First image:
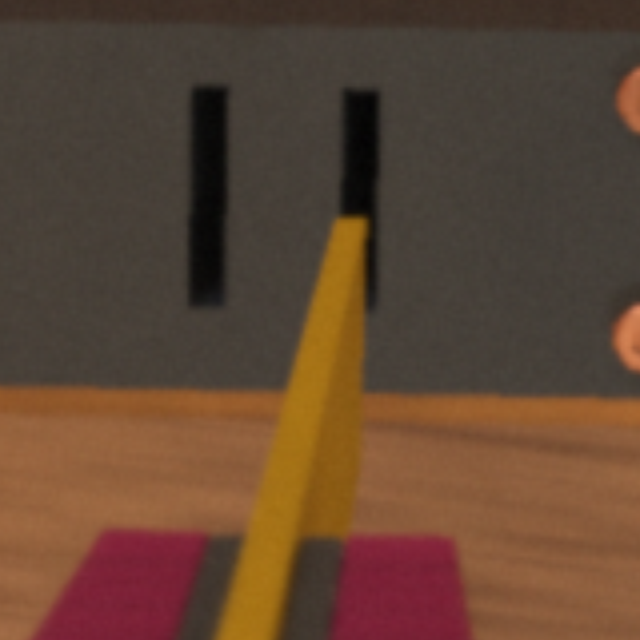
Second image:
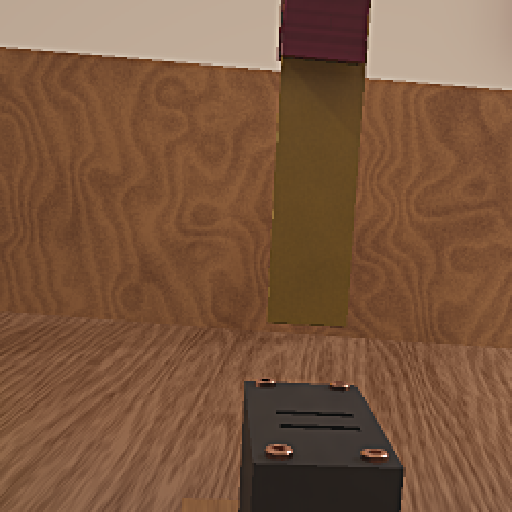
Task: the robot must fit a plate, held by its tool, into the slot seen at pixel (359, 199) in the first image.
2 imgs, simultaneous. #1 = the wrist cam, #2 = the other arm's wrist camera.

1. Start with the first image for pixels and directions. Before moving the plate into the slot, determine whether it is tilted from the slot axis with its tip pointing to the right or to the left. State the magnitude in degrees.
0°

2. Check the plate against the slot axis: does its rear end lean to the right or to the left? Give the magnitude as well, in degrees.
0°

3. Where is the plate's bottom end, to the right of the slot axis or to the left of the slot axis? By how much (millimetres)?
1 mm right

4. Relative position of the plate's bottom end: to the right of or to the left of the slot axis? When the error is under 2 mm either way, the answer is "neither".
neither

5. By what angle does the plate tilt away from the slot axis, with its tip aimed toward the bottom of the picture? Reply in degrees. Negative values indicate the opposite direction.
0

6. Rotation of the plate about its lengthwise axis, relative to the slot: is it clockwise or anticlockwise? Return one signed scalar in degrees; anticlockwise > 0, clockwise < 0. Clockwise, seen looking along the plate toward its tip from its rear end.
0

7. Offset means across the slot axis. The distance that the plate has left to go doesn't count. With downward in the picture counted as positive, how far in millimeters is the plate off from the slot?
+5 mm

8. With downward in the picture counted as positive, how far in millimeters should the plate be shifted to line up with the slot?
-5 mm
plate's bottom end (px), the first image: [348, 338]
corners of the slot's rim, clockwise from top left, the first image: [342, 88], [380, 88], [376, 311], [338, 310]
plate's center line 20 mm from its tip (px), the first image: [329, 432]
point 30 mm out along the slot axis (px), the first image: [335, 298]
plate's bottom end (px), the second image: [306, 324]
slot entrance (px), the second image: [320, 427]
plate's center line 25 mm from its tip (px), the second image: [314, 210]
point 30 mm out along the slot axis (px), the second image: [329, 297]
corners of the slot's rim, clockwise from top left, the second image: [279, 423], [359, 427], [361, 430], [279, 427]
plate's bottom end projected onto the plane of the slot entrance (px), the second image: [300, 427]
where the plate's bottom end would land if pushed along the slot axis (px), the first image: [366, 254]
